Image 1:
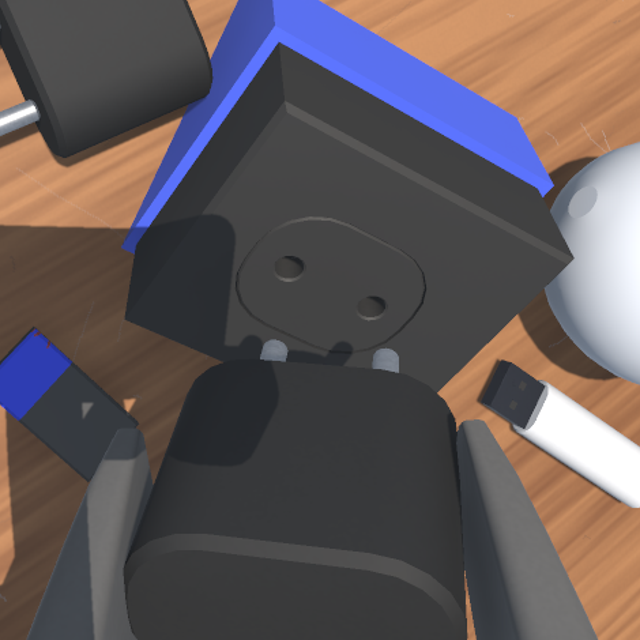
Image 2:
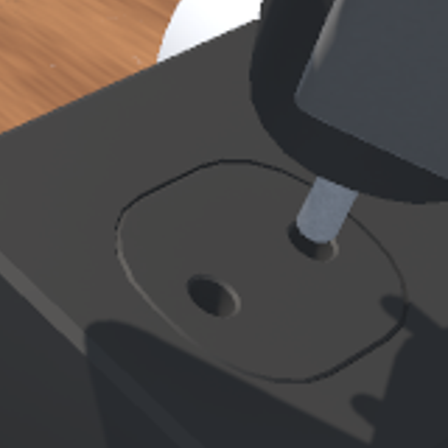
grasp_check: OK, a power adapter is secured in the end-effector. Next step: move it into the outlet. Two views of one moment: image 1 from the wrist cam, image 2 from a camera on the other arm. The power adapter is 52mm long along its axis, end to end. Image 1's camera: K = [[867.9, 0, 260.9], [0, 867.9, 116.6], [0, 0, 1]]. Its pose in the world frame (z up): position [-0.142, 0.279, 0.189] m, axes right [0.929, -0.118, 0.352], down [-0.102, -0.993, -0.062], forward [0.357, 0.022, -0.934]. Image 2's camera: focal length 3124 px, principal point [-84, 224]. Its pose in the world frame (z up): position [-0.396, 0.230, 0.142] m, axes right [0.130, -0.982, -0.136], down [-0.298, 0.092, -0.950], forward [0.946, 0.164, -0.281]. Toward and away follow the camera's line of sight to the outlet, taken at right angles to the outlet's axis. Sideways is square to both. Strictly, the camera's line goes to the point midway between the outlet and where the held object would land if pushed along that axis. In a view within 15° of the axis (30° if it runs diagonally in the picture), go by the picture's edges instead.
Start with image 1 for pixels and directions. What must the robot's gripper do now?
Tilt the power adapter's rear end 10° right and 9° to the far side, pivoting on its tip. Twist it 35° clockwise, as seen from its rear end. Move the power adapter 2 mm right and 1 mm to the far side. Then guide it straight in.
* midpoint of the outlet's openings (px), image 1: [331, 288]
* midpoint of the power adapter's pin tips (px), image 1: [330, 352]
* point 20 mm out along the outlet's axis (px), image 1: [342, 368]
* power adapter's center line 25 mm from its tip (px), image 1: [313, 461]
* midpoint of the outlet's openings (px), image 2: [264, 267]
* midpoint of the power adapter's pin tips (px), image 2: [325, 159]
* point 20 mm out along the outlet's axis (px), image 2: [347, 135]
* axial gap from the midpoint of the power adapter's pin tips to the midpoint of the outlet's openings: 17 mm
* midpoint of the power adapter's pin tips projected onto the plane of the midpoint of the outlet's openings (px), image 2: [253, 274]
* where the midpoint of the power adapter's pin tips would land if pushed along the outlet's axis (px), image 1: [321, 284]
